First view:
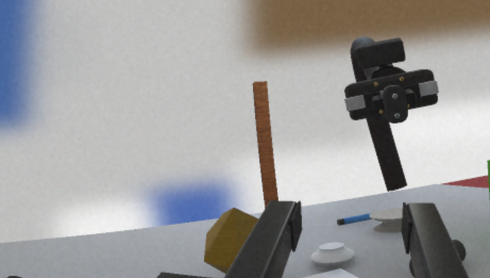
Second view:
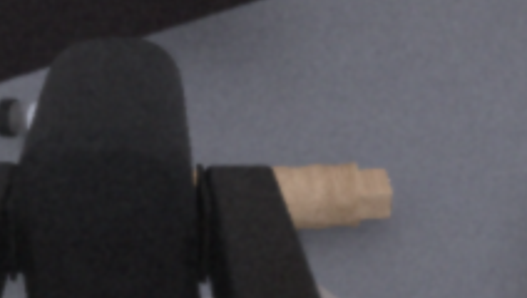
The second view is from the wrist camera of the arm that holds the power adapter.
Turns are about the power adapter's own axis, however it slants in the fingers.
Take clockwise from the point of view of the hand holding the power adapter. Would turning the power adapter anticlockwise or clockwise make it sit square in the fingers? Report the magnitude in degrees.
5 degrees clockwise
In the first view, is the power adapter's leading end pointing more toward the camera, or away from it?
Toward
